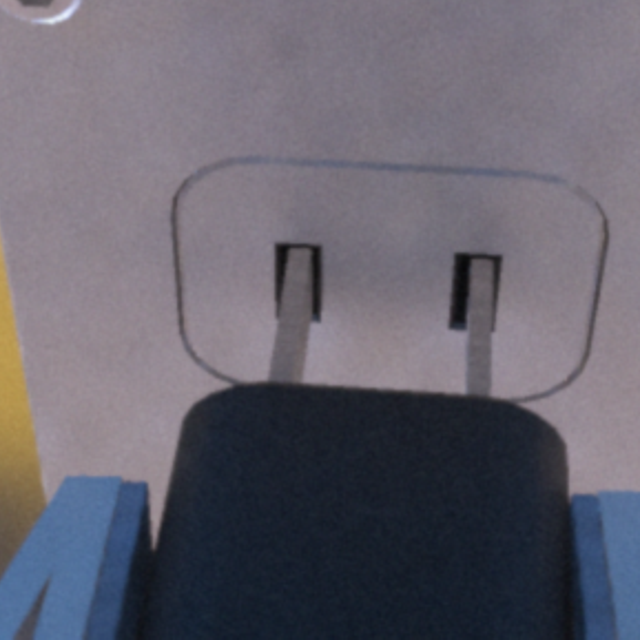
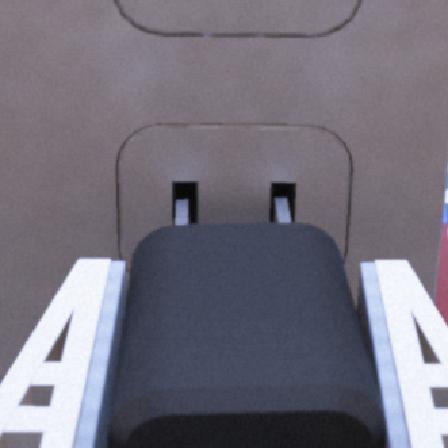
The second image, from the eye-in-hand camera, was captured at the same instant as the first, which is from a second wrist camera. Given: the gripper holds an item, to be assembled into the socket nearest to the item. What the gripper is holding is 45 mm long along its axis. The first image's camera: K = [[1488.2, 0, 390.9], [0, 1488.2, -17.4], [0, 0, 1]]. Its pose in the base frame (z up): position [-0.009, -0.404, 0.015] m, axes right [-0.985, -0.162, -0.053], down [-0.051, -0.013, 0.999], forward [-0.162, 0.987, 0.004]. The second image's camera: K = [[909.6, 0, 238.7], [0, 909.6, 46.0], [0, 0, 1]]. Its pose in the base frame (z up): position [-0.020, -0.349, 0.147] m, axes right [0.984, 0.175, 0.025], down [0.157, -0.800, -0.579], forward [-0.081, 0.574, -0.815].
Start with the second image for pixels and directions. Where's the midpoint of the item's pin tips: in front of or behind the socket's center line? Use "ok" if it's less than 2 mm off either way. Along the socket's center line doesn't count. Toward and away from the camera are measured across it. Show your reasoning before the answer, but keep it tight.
The second image: tip at [231, 219], socket at [233, 210]
The first image: tip at [390, 280], socket at [386, 288]
Let g be the gap along the axis, d the offset away from the second image's camera, and s the offset to the right in the second image
s ≈ -0.3 mm
In the second image it looks 1.2 mm out along the axis: 0.48 g + 0.88 d = 1.2
In the first image it looks -0.6 mm out along the axis: 0.74 g - 0.67 d + 0.03 s = -0.6
Solving: g = 0.3 mm, d = 1.2 mm
=> ok
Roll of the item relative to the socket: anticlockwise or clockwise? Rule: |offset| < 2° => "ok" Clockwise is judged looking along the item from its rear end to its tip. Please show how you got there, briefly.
Across its tip, its midline runs from [177, 220] to [285, 218]
Matched to the socket, that would run from [177, 219] to [285, 219]
So it's rolled about 1° anticlockwise
=> ok
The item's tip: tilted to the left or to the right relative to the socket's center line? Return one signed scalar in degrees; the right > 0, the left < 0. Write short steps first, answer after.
Tip at [231, 219]
30 mm back along its center line: [241, 369]
If it were straight, that would be at [234, 369]
The difference has a component of 7.1 px to the right
At about 10.08 px/mm, that's 7.1 / 10.08 = 0.7 mm
Its rear end leans asin(0.7 / 30) = 1° that way, so its tip points to the left
=> -1
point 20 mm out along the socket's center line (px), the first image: [371, 536]
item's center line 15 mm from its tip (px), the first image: [374, 459]
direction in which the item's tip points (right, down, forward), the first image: [0.07, -0.59, 0.80]
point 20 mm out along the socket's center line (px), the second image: [236, 299]
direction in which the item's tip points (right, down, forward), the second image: [-0.04, -0.32, 0.95]
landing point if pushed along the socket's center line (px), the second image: [231, 218]
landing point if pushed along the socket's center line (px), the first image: [391, 277]
